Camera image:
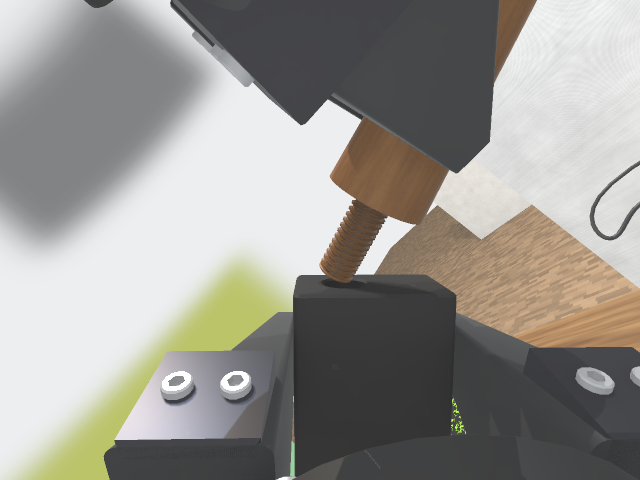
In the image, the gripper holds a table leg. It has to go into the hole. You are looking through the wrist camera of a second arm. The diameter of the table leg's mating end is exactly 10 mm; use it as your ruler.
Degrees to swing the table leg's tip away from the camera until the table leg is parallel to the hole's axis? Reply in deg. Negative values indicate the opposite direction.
-15
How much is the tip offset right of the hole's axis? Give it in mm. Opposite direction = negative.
-2.7
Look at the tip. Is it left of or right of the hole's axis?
Left
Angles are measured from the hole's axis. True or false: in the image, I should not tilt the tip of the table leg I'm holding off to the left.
True
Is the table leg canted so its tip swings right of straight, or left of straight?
Left
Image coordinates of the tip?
[335, 272]
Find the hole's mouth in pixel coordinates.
[345, 282]
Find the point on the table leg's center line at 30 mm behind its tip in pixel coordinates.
[390, 170]
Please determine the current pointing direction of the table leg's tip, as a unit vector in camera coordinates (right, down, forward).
[-0.42, 0.83, 0.35]
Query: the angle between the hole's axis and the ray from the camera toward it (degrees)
77°
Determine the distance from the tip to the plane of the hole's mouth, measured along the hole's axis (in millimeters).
2.4 mm
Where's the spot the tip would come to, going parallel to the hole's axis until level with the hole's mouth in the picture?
[335, 281]
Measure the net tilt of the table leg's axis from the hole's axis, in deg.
30°
